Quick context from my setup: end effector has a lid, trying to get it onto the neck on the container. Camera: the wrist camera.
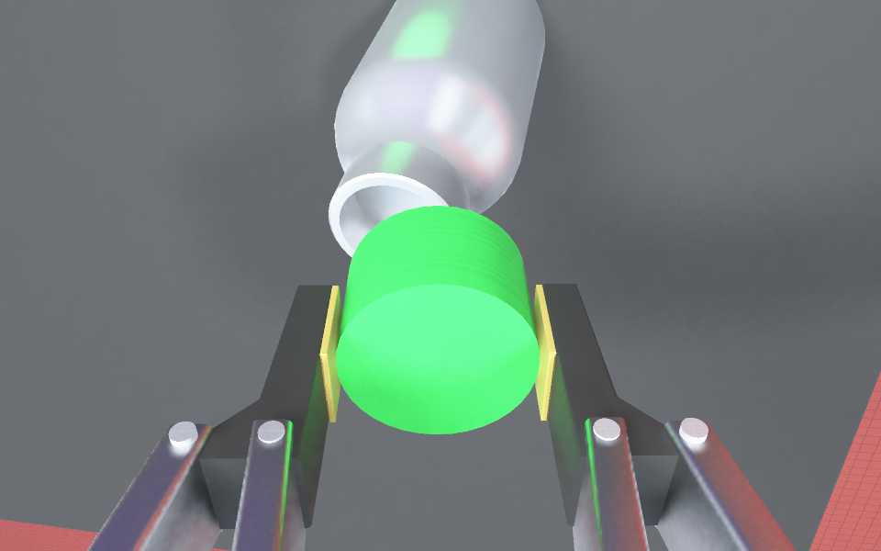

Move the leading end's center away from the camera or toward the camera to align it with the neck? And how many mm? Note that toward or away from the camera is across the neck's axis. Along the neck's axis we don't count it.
Away, 20 mm
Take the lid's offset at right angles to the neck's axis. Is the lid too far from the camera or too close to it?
Too close to the camera, by 20 mm.
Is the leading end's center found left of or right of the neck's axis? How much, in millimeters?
Right, 16 mm
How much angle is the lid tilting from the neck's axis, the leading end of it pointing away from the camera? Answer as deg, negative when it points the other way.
11
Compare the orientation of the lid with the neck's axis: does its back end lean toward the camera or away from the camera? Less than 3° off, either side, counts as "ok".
Toward
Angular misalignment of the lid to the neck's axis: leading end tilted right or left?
Left
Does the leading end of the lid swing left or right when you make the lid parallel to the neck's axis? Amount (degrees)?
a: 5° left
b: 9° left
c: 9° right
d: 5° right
c
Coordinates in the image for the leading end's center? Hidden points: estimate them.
[437, 280]
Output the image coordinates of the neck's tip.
[393, 230]
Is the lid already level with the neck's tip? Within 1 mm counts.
No
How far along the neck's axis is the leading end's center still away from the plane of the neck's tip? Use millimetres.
33 mm
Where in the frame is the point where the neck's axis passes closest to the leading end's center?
[363, 308]
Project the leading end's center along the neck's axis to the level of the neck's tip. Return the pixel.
[460, 200]
